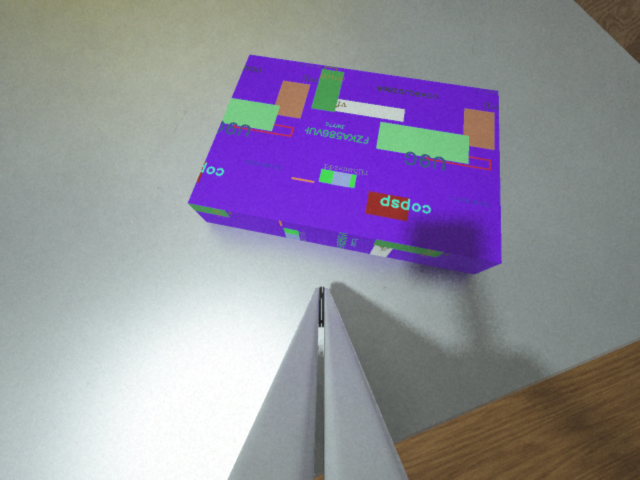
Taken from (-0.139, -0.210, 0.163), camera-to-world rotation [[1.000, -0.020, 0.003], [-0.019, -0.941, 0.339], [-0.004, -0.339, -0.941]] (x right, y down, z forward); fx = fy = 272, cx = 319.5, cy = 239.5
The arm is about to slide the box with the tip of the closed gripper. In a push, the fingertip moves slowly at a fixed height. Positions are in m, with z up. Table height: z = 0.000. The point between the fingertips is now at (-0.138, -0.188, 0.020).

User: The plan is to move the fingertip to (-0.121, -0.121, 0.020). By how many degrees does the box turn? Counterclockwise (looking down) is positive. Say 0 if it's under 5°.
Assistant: 0

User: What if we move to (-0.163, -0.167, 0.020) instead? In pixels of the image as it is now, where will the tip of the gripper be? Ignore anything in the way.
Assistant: (275, 254)

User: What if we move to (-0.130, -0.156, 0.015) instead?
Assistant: (335, 238)
